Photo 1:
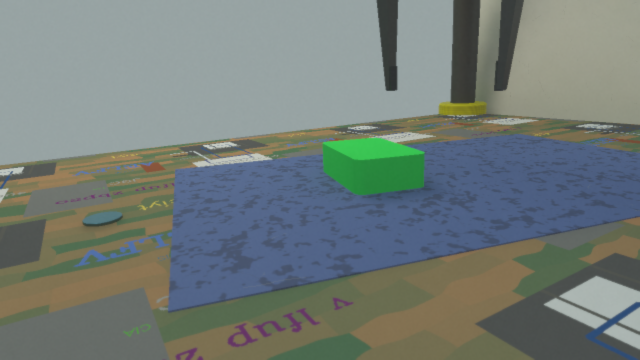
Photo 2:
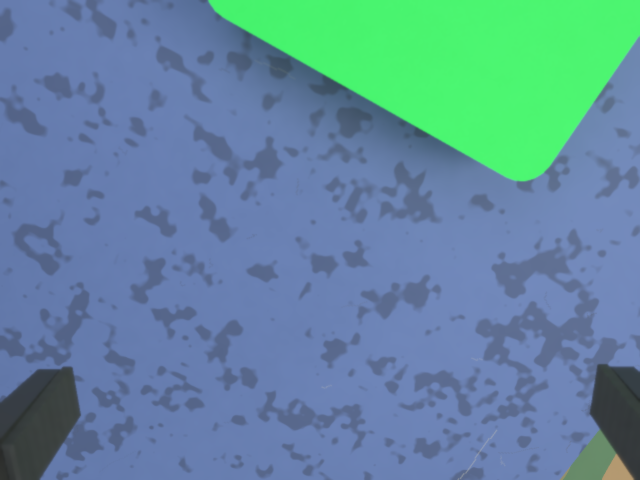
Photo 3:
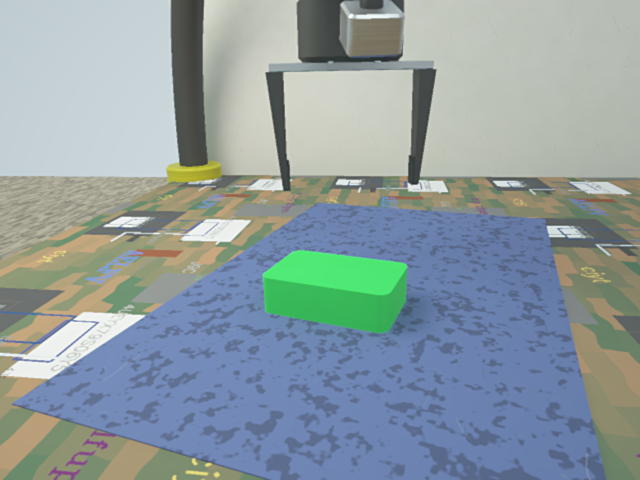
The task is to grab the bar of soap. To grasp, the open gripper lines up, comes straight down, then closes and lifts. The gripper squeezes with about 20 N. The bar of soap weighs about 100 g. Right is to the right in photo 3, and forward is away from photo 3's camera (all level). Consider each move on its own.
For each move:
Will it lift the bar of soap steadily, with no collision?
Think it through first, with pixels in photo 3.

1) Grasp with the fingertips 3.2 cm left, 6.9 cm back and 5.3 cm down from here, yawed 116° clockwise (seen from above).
Open fingertips: (284, 313) and (332, 259)
Their height above the table: 1.4 cm
Way in: clear.
The fingers overlap it by 1.2 cm from their tips.
Width at the pads: 5.7 cm
Once gripped, the pads press on it head-on.
Weight: about 100 g
Center of mass: (336, 287), 1.9 cm horizontally from the middle of where it's gripped
The pads can hold that.
Answer: Yes

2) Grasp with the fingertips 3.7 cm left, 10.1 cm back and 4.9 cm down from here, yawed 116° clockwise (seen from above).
Open fingertips: (270, 333) and (325, 269)
Their height above the table: 1.8 cm
Way in: a finger hits the bar of soap at (332, 260).
Answer: No

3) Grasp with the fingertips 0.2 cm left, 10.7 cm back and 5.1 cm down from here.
Open fingertips: (281, 308) and (433, 297)
Their height above the table: 1.6 cm
Way in: clear.
The fingers overlap it by 1.0 cm from their tips.
They meet a corner or a slope.
That's too steep for friction to hold.
Answer: No

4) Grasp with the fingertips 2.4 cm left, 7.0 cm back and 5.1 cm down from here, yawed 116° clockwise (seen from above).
Open fingertips: (297, 310) and (342, 257)
Their height above the table: 1.6 cm
Way in: clear.
The fingers overlap it by 1.0 cm from their tips.
Width at the pads: 5.7 cm
Once gripped, the pads press on it about 5° from head-on.
Weight: about 100 g
Center of mass: (336, 287), 1.1 cm horizontally from the middle of where it's gripped
The pads can hold that.
Answer: Yes

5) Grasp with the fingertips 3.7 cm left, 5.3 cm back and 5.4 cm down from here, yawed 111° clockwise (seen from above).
Open fingertips: (283, 303) and (321, 253)
Their height above the table: 1.3 cm
Way in: clear.
The fingers overlap it by 1.3 cm from their tips.
Width at the pads: 5.9 cm
Once gripped, the pads press on it about 10° from head-on.
Weight: about 100 g
Center of mass: (336, 287), 2.8 cm horizontally from the middle of where it's gripped
The pads can hold that.
Answer: Yes

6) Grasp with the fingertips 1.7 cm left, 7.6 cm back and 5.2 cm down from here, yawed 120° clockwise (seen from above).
Open fingertips: (302, 315) and (355, 261)
Their height above the table: 1.5 cm
Way in: clear.
The fingers overlap it by 1.1 cm from their tips.
Width at the pads: 5.6 cm
Once gripped, the pads press on it head-on.
Weight: about 100 g
Center of mass: (336, 287), 0.2 cm horizontally from the middle of where it's gripped
The pads can hold that.
Answer: Yes
